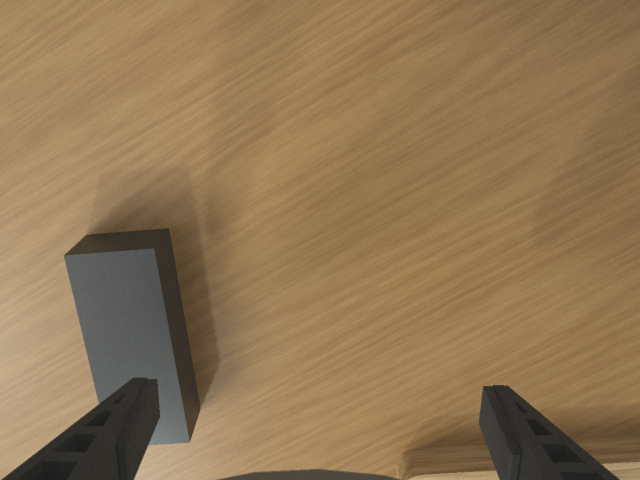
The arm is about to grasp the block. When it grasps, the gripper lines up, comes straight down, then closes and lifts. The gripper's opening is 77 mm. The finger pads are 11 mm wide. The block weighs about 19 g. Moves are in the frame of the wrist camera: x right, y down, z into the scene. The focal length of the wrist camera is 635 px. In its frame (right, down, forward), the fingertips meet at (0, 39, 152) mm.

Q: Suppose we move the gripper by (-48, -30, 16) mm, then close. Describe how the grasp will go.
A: It's held firmly, and lifts cleanly.

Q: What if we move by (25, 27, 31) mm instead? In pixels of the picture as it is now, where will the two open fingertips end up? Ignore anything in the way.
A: (274, 462) and (541, 468)

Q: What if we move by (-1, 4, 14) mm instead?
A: (169, 399) and (464, 406)
